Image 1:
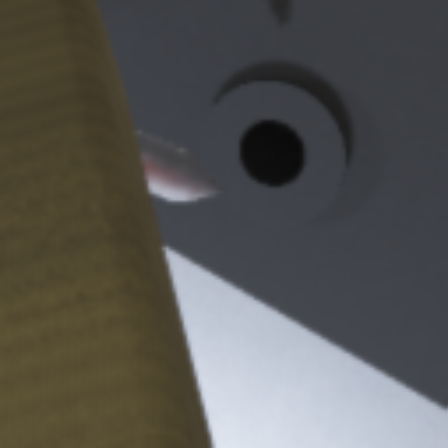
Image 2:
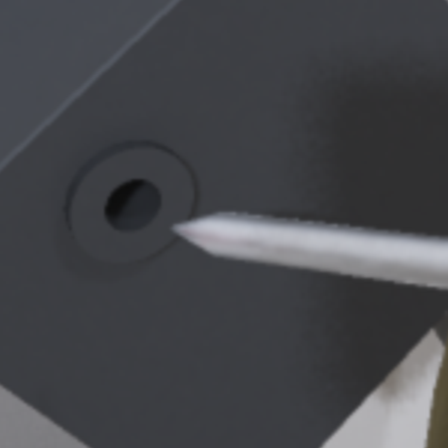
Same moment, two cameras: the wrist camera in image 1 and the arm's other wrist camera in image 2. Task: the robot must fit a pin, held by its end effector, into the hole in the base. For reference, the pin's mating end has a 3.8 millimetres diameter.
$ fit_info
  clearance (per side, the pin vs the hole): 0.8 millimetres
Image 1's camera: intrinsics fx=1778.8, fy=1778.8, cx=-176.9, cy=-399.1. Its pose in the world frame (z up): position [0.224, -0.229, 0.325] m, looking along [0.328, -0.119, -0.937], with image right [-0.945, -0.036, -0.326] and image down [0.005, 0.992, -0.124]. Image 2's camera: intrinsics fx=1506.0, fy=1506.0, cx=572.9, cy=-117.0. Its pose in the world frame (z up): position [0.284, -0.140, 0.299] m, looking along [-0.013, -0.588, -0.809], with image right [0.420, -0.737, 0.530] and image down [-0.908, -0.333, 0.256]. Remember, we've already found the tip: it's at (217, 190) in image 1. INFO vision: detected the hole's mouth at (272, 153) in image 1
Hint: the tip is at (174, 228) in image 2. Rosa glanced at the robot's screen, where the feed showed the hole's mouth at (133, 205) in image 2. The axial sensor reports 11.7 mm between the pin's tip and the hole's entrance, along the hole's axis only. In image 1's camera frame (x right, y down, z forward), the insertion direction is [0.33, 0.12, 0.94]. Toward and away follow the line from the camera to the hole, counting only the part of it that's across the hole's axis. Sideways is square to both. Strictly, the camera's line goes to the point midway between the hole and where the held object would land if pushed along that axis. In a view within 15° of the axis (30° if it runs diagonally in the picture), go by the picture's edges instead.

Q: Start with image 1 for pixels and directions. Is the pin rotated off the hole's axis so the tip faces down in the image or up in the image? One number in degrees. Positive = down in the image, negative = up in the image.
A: 18.9
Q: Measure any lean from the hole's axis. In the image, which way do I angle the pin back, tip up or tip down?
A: Tip up
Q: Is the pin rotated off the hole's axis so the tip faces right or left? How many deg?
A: Right, 22.2°
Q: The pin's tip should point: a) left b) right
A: a
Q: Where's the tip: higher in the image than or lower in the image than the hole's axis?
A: Lower
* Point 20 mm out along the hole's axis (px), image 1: (247, 199)
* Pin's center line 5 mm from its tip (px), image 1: (184, 177)
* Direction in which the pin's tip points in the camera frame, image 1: [0.64, 0.41, 0.65]
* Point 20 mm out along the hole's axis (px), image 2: (203, 307)
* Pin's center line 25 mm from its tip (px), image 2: (399, 257)
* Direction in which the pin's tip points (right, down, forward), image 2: [-0.85, 0.03, 0.52]
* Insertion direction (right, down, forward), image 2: [-0.53, -0.26, 0.81]
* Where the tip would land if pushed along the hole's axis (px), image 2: (135, 173)
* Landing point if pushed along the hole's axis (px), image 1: (234, 164)
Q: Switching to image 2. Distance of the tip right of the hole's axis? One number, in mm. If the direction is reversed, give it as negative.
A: 2
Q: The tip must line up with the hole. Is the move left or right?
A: Left
